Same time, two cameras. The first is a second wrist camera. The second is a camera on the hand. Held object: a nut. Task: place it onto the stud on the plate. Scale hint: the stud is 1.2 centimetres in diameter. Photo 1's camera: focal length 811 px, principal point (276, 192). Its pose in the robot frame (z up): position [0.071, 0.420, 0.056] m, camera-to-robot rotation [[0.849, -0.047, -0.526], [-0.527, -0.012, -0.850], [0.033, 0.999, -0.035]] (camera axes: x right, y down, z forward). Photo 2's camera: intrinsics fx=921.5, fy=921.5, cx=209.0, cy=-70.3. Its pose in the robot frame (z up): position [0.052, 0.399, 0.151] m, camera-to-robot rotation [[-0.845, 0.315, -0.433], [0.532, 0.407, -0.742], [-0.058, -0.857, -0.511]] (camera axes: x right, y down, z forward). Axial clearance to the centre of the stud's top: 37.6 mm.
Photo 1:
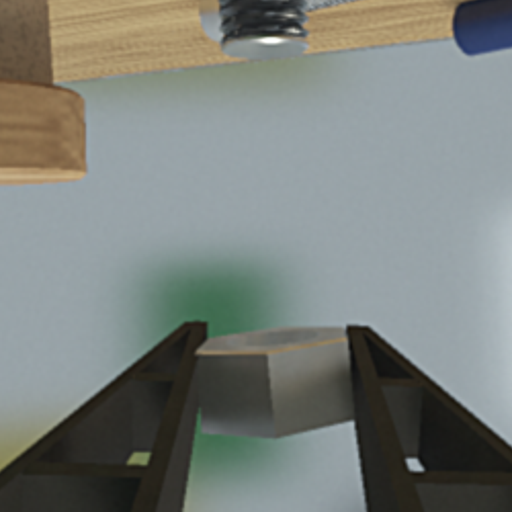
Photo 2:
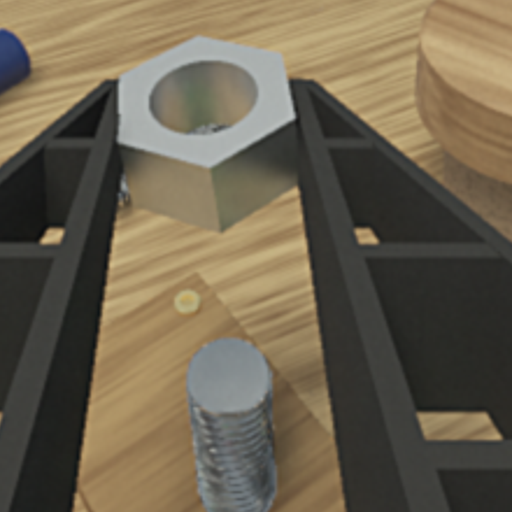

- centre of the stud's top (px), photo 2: (228, 373)
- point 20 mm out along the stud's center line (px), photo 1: (269, 204)
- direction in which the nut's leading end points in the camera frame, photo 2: [0.12, 0.85, 0.51]
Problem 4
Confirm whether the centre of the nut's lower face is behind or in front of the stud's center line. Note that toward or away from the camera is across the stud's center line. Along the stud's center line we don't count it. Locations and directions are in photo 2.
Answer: behind
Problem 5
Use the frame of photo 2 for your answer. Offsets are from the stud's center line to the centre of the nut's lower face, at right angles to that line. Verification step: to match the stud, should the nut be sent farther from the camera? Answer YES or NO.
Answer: NO
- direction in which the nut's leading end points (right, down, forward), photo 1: [-0.10, -0.99, 0.04]
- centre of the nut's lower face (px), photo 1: (273, 338)
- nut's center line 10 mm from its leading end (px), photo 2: (203, 97)
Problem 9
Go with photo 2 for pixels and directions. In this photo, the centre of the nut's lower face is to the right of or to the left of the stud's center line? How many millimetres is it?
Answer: right, 0.2 mm
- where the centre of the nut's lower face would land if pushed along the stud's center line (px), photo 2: (228, 358)
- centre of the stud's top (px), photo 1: (264, 50)
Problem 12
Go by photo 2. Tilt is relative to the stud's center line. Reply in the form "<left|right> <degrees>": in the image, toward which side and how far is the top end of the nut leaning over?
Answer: left 4
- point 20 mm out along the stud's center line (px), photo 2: (220, 276)
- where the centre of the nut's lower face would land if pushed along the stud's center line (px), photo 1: (263, 54)
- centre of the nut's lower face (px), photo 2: (213, 161)
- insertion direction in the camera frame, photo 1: [-0.03, -1.00, 0.03]
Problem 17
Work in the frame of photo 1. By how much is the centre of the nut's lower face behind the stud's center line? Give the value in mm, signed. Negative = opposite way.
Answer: 2.3
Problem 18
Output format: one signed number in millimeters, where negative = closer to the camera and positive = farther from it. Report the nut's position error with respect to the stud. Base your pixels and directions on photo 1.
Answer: 2.3
